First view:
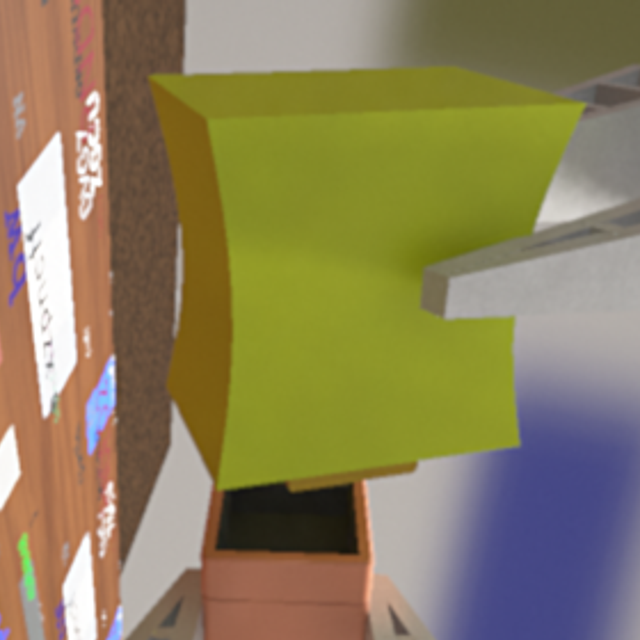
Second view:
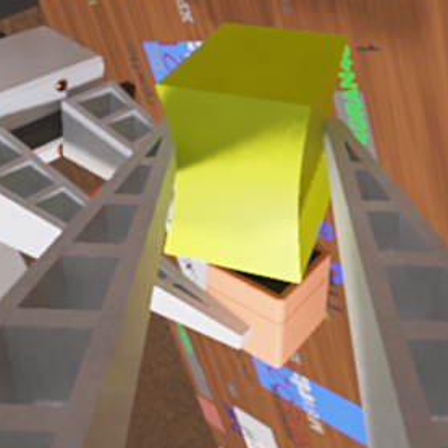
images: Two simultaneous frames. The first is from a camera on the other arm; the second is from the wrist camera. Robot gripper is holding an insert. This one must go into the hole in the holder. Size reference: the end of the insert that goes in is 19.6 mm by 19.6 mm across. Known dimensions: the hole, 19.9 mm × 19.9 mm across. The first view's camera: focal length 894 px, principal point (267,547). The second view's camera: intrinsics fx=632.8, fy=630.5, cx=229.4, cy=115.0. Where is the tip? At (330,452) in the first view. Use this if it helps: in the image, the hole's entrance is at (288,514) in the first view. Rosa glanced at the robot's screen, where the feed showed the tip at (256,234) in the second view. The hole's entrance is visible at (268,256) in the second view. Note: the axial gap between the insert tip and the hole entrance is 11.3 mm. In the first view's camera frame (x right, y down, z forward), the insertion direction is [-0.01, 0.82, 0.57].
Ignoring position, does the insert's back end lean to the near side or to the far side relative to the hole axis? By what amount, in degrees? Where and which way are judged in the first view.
0 degrees
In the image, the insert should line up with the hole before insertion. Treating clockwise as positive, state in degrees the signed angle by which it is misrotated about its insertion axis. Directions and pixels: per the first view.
-19°
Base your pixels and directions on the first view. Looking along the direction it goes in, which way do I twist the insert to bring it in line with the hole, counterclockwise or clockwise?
Twist it 19° clockwise.
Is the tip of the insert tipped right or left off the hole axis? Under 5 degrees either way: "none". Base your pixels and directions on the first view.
none
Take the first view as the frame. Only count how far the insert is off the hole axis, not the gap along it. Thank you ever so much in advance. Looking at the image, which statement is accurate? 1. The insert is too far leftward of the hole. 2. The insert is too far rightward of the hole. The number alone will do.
2
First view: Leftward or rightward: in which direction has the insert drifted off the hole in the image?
Rightward
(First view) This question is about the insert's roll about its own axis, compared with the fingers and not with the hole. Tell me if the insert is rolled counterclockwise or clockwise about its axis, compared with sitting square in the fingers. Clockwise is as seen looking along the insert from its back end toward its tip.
clockwise
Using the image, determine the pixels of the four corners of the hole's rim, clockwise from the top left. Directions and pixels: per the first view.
(230,480), (348,484), (353,551), (220,547)
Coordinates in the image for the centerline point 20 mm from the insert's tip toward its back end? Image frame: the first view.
(337,325)
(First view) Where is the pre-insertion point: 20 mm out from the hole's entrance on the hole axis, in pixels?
(292,398)
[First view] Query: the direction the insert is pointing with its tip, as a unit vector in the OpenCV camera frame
[-0.01, 0.82, 0.57]
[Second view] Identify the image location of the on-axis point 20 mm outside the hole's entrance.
(270,196)
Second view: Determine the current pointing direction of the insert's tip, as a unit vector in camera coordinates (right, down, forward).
[0.00, 0.90, 0.44]
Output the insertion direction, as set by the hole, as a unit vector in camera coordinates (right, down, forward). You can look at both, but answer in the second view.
[0.00, 0.89, 0.45]
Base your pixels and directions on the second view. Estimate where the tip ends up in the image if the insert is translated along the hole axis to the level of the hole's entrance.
(256,268)
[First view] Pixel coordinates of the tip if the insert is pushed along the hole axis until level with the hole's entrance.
(326,515)
